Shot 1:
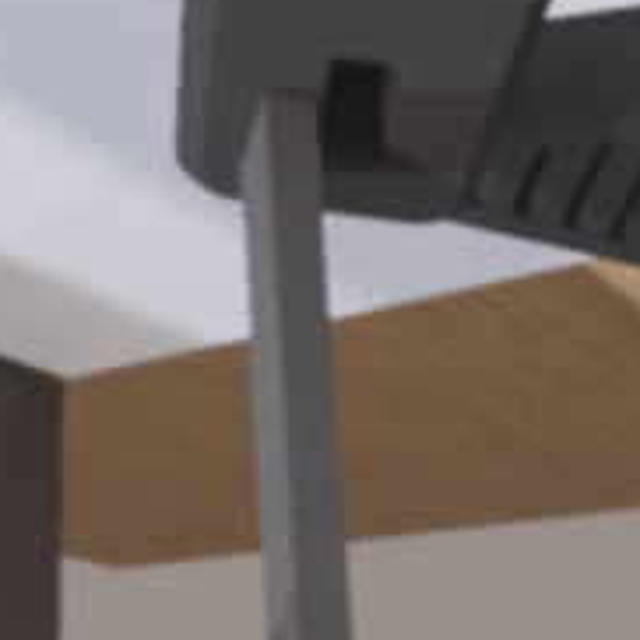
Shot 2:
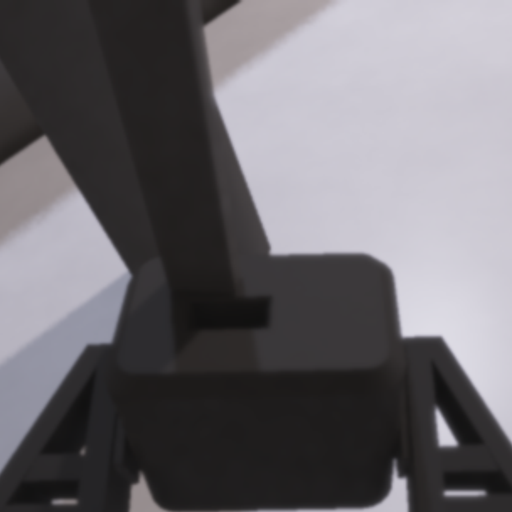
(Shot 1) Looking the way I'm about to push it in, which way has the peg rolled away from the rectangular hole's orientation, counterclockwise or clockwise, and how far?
Clockwise, 6.7°.
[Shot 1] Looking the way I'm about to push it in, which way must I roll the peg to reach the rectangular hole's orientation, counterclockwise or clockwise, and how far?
Counterclockwise, 6.7°.
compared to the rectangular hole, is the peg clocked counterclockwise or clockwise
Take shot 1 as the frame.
clockwise
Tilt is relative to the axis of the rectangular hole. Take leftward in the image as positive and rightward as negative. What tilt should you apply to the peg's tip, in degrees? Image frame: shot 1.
-4.4°
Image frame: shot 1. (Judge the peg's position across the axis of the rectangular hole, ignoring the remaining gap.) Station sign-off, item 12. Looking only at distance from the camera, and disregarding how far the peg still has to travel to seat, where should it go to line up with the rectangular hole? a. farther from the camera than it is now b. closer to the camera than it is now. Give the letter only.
b
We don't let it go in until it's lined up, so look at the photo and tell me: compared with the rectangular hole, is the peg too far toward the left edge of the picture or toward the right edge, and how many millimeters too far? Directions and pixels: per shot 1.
Toward the left edge, 5.4 mm
